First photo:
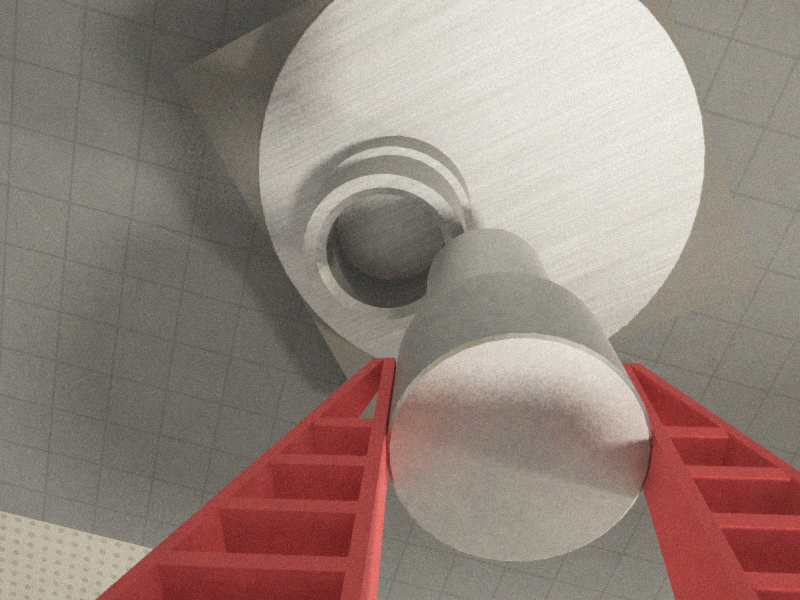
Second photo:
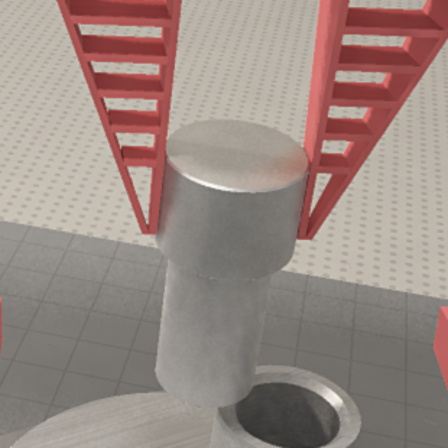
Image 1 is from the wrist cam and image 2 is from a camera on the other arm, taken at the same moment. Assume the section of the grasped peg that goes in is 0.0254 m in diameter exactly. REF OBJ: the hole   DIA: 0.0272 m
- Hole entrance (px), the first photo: (385, 255)
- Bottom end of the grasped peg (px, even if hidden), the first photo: (485, 283)
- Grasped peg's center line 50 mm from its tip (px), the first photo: (505, 391)
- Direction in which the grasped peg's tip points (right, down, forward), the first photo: [0.05, -0.35, 0.94]
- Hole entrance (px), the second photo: (288, 409)
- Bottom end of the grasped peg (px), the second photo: (203, 378)
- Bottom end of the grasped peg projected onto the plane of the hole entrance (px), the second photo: (201, 396)
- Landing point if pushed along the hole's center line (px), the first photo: (484, 273)

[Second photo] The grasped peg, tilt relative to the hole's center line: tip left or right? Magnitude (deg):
0 degrees

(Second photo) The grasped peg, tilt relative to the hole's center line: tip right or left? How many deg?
0 degrees

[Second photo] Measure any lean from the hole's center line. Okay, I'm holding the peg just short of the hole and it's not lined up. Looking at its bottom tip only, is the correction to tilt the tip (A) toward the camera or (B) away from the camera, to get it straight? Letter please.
A

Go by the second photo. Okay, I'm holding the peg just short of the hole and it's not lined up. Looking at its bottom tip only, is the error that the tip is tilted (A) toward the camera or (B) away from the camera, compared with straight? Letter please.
B

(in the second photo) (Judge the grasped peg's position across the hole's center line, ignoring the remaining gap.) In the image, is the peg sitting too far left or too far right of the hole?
Left

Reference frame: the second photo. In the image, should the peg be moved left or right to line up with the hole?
Right

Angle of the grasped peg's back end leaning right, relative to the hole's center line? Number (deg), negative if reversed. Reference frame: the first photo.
0
